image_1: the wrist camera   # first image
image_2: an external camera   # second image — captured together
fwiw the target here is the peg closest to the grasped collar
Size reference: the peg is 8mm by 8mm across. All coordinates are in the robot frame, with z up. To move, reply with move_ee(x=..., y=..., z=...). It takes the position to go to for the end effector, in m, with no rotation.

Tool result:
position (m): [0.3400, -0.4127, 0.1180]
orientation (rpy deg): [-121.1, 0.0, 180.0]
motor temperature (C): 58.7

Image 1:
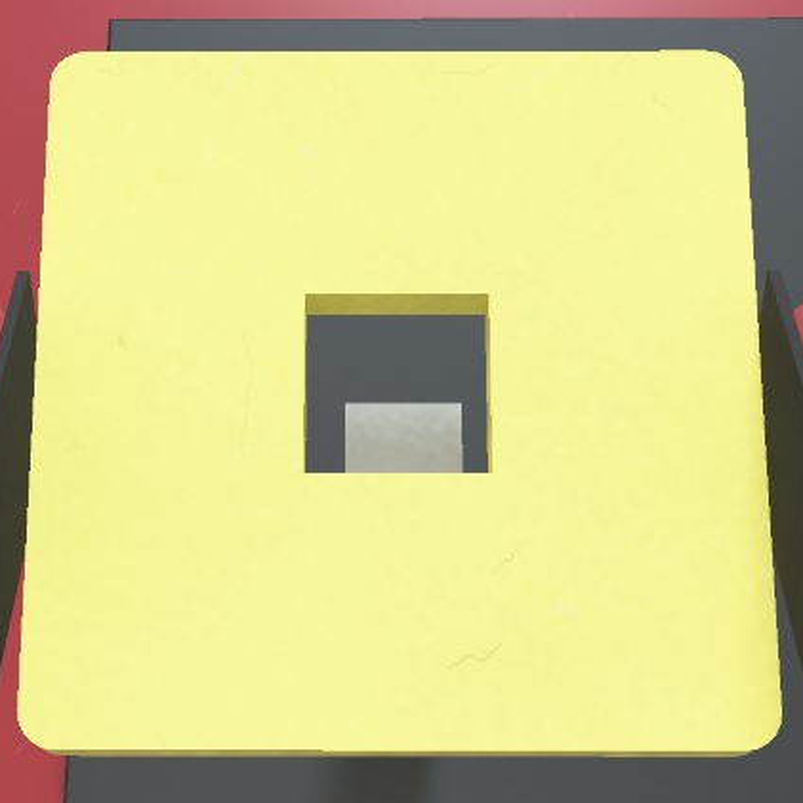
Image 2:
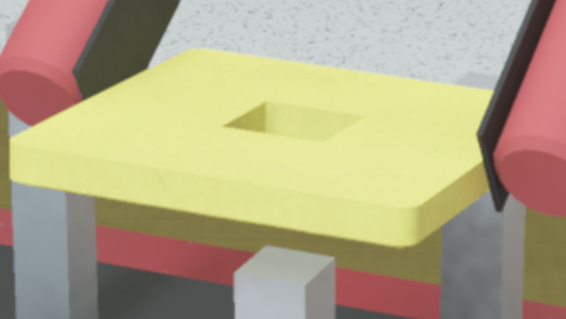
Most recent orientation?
[-121.1, 0.0, 180.0]
